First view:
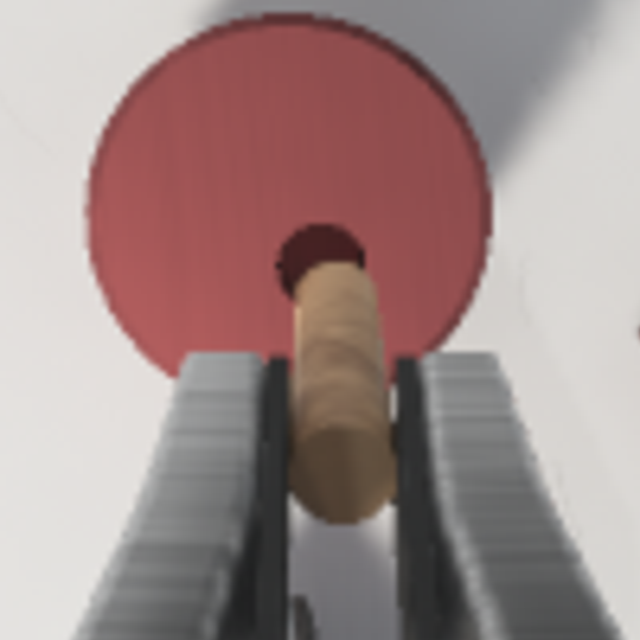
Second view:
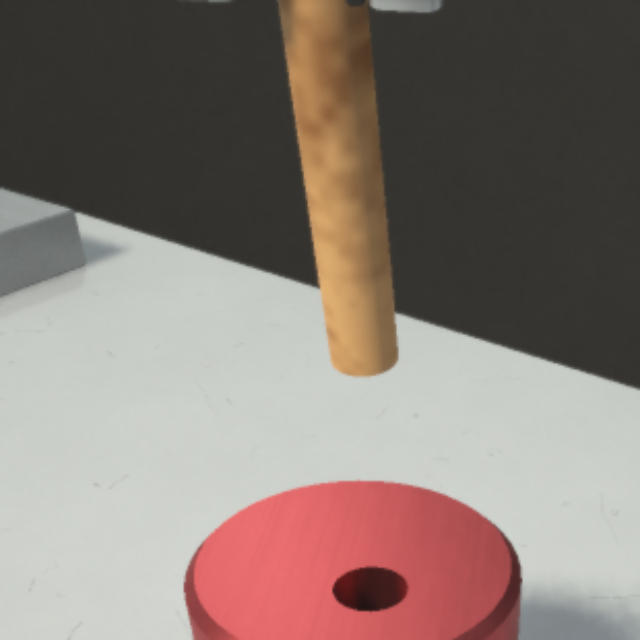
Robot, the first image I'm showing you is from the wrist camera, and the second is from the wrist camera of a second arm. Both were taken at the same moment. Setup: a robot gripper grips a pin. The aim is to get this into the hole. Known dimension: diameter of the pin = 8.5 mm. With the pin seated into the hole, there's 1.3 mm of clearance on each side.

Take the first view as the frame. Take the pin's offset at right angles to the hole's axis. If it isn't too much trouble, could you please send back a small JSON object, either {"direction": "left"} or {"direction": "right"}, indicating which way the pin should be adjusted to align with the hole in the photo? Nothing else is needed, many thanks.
{"direction": "left"}
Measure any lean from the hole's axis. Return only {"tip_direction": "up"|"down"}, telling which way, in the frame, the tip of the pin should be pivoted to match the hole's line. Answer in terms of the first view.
{"tip_direction": "down"}
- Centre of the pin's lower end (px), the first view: [336, 300]
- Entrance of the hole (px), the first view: [321, 266]
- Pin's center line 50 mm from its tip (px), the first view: [342, 467]
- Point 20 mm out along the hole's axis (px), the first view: [324, 284]
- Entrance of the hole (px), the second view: [370, 588]
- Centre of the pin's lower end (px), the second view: [364, 357]
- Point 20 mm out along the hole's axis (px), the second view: [363, 468]
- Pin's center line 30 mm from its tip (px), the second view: [333, 93]
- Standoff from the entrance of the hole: 35.5 mm
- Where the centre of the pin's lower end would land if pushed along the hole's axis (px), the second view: [377, 589]
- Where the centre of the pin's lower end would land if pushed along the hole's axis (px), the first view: [330, 266]
